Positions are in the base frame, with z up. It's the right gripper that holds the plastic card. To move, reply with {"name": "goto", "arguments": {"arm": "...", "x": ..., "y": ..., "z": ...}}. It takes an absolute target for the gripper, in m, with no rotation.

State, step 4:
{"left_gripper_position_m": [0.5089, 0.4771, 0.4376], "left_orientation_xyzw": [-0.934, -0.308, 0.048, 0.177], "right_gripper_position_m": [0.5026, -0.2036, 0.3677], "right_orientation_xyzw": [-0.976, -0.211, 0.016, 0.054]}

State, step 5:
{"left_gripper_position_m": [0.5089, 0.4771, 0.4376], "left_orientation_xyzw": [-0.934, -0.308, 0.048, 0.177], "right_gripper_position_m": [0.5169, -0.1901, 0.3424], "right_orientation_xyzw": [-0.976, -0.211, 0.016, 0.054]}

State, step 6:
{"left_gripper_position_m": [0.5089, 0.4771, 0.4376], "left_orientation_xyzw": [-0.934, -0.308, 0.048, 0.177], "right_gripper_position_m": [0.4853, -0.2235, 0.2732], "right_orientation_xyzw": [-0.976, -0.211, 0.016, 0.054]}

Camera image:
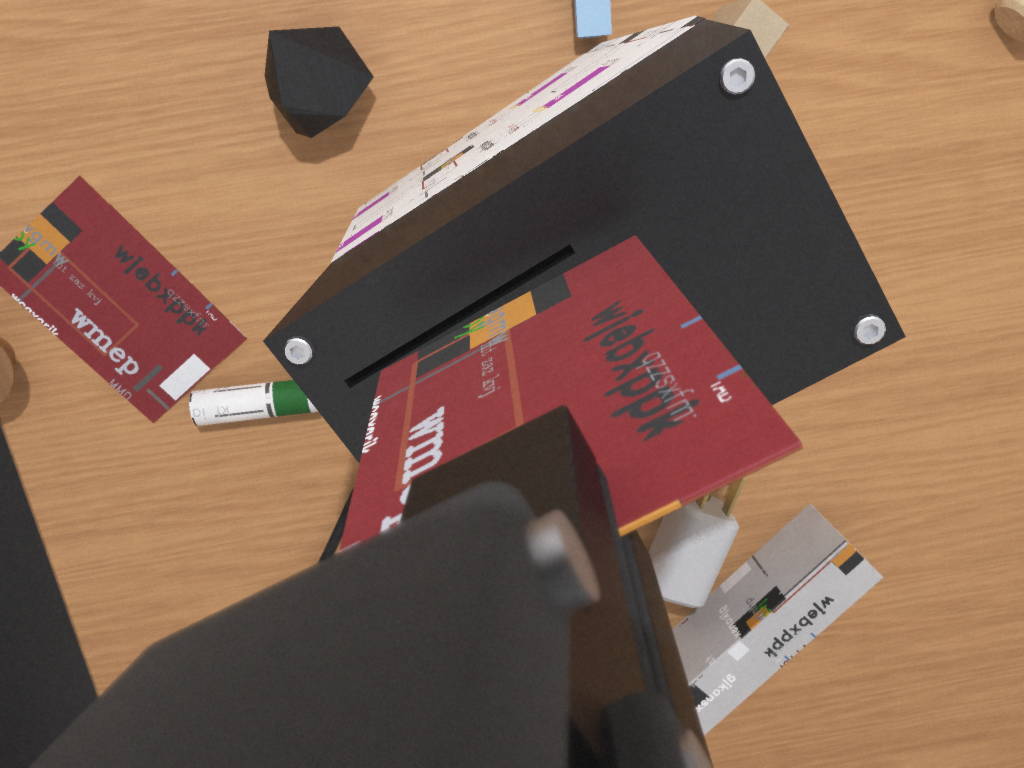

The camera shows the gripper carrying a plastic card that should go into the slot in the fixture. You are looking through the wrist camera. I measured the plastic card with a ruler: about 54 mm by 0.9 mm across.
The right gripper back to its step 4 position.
{"name": "goto", "arguments": {"arm": "right", "x": 0.5026, "y": -0.2036, "z": 0.3677}}

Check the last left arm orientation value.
[-0.934, -0.308, 0.048, 0.177]

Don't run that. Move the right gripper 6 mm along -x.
{"name": "goto", "arguments": {"arm": "right", "x": 0.4793, "y": -0.2235, "z": 0.2732}}
